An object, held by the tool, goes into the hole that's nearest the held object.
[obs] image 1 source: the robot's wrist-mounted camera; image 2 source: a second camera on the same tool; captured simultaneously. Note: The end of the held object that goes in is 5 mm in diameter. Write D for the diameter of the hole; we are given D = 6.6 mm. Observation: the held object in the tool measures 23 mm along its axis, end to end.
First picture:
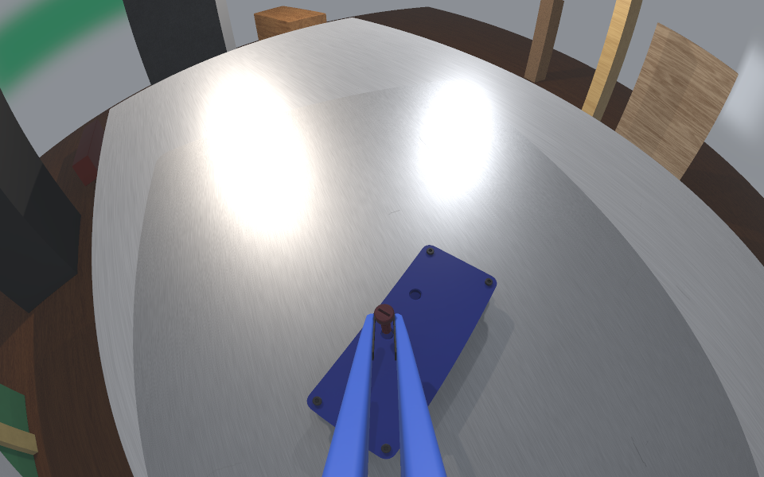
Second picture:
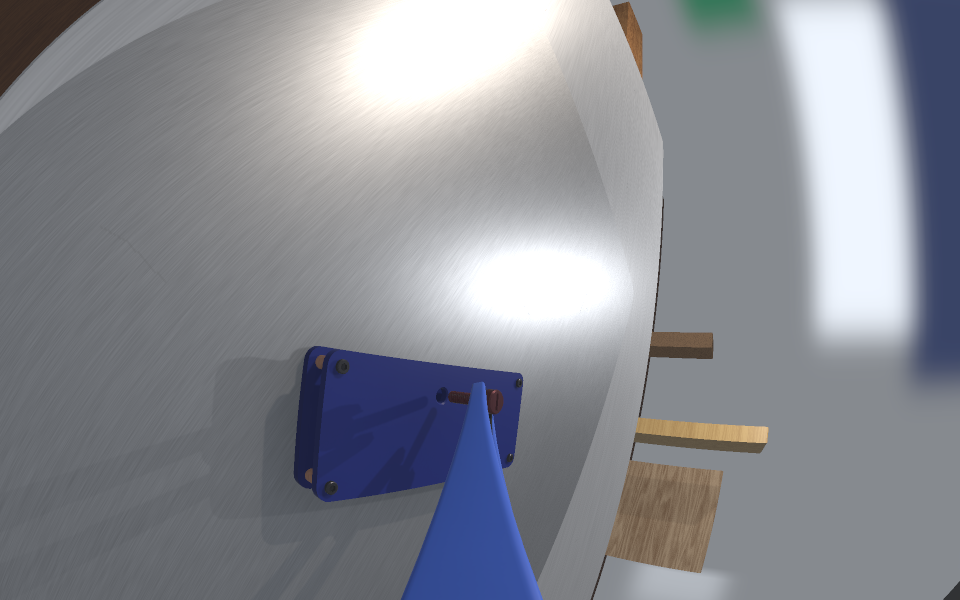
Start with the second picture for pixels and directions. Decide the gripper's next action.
Swing the object's back end 2 degrees down in the image and 2 degrees away from the camera, pivoting on its tip. Then guide it straight in.
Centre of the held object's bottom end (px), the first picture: (386, 330)
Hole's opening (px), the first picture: (387, 333)
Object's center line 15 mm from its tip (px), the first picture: (384, 319)
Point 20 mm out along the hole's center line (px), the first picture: (387, 319)
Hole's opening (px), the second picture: (442, 395)
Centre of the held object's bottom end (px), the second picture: (451, 396)
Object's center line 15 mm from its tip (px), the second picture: (480, 400)
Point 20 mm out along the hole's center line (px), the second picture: (480, 403)
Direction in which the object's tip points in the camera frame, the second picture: [-0.79, 0.06, 0.61]
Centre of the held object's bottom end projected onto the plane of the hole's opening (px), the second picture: (441, 394)
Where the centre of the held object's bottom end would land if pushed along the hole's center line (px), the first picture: (386, 333)
